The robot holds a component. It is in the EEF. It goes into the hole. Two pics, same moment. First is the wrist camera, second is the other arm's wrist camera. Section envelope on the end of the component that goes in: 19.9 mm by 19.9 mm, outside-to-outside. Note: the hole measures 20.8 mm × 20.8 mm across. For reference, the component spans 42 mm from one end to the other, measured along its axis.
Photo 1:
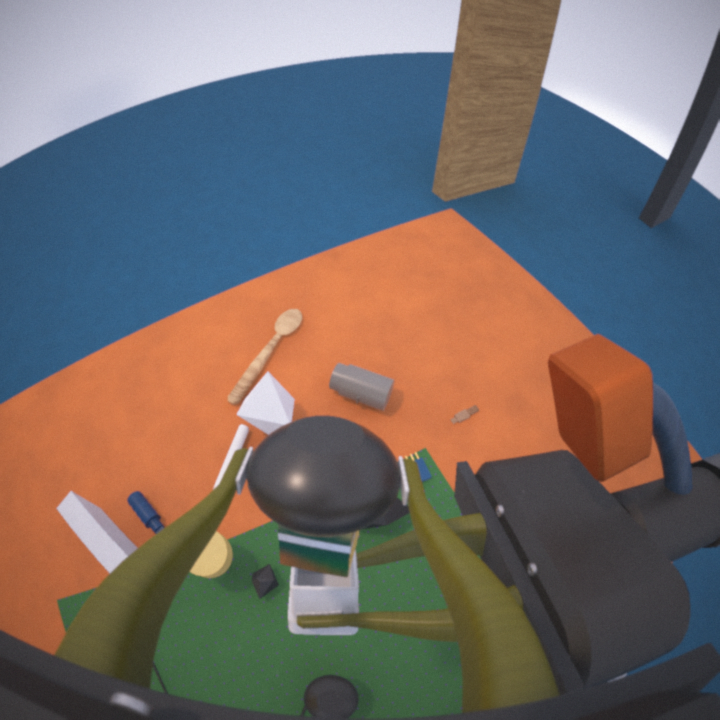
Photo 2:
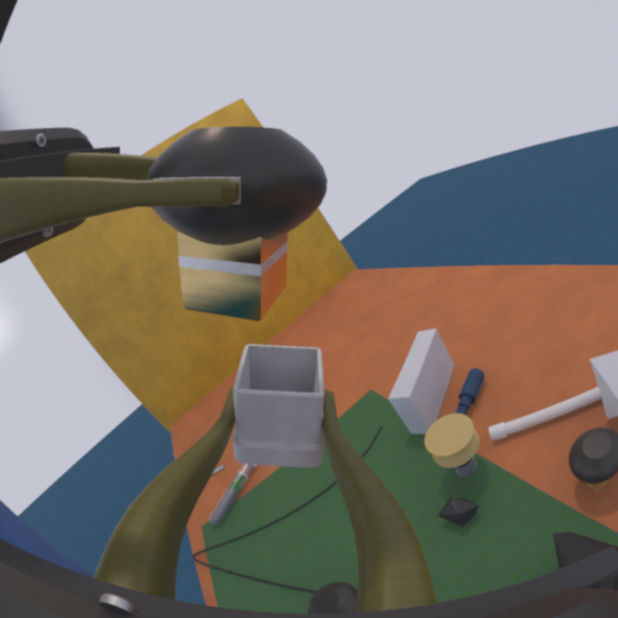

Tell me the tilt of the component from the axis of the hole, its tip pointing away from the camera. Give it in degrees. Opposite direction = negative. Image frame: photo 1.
0
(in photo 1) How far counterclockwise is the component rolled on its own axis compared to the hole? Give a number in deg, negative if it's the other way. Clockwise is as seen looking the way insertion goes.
-13
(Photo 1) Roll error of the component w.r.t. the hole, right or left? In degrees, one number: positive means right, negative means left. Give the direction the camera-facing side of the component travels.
-13
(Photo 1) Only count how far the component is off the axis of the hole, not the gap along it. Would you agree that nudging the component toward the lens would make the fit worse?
Yes
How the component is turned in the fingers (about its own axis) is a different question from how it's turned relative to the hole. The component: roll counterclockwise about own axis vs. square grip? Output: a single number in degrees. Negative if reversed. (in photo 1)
-10
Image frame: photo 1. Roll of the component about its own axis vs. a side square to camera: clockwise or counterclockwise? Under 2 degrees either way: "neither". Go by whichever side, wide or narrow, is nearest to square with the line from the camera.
Clockwise
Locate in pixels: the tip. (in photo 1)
(321, 549)
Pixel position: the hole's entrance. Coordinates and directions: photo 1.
(324, 564)
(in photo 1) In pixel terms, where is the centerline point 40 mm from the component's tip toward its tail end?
(325, 438)
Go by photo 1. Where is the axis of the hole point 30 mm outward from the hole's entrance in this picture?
(326, 500)
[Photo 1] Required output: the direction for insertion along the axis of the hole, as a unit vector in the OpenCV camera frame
[-0.07, 0.95, 0.31]
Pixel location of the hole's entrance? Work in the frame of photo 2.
(280, 367)
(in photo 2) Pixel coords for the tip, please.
(237, 299)
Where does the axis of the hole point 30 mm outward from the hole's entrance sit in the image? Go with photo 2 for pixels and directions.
(283, 262)
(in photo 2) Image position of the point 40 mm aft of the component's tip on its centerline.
(236, 135)
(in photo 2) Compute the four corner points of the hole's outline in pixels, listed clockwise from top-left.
(248, 345), (317, 349), (319, 392), (237, 388)
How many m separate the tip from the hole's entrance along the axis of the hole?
0.0194 m
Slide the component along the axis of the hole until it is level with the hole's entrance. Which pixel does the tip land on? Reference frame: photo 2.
(240, 362)
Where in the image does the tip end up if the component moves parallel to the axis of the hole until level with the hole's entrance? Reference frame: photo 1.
(320, 589)
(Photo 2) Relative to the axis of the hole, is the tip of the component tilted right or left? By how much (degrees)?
0 degrees
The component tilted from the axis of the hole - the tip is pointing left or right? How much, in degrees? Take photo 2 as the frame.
0 degrees
